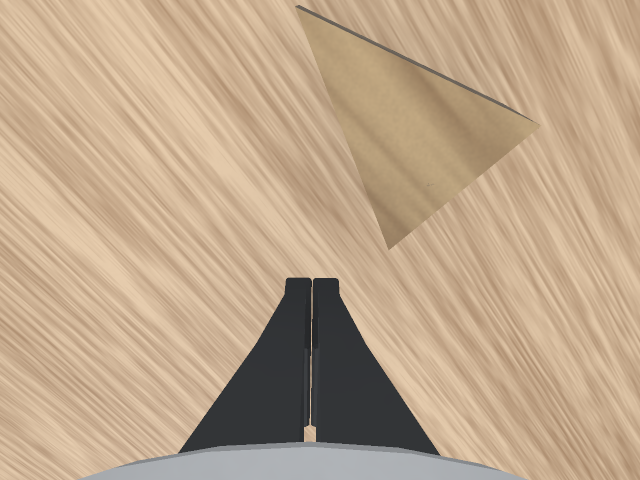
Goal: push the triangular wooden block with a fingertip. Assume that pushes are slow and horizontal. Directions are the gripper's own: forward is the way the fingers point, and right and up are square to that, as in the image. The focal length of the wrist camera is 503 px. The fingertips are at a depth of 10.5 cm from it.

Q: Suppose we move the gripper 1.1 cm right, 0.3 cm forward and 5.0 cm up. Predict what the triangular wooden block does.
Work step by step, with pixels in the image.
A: The push goes from [311, 315] to [380, 62].
In the image, it goes mostly up.
The center of mass is at [402, 123]. Projected to the push's height, it's at [407, 130].
The push's line passes left of the center of mass.
Pushing up, left of the center of mass, turns it clockwise.
Answer: It slides, and turns clockwise by about 25° (seen from above).
